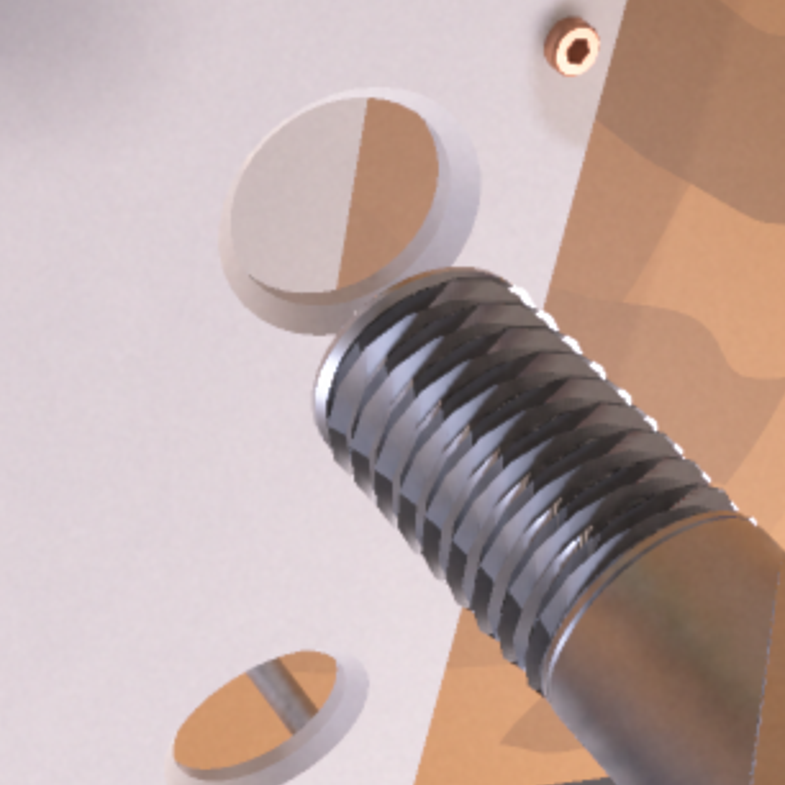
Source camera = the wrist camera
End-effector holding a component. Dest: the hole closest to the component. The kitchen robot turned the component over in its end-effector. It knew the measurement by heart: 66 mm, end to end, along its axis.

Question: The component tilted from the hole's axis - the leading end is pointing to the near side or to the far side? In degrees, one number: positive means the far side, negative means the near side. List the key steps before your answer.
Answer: Leading end at x=422, y=366
30 mm back along its center line: x=652, y=612
If it were straight, that would be at x=652, y=612
The difference has a component of 0.0 px to the near side
At about 6.51 px/mm, that's 0.0 / 6.51 = 0.0 mm
Its back end leans asin(0.0 / 30) = 0° that way
Answer: 0
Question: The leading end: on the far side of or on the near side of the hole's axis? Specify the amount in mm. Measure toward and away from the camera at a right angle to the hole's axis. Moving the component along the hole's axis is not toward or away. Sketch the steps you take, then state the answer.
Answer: Leading end at x=422, y=366, hole at x=358, y=218
Gap along the axis ≈ 21.9 mm
Pushed straight in, it lands at x=283, y=217
Its miss has a component of 49.7 px to the near side
Scale that way ≈ 9.28 px/mm
Offset = 49.7 / 9.28 = 5.4 mm
Answer: Near side, 5.4 mm
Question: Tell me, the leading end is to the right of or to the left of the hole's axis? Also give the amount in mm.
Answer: Left, 4.7 mm
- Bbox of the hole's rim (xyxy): [242, 110, 461, 317]
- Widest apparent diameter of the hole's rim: 237 px
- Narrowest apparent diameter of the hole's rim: 187 px
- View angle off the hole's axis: 44°
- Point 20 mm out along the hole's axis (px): x=483, y=347
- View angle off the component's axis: 49°
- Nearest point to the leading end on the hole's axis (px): x=496, y=360
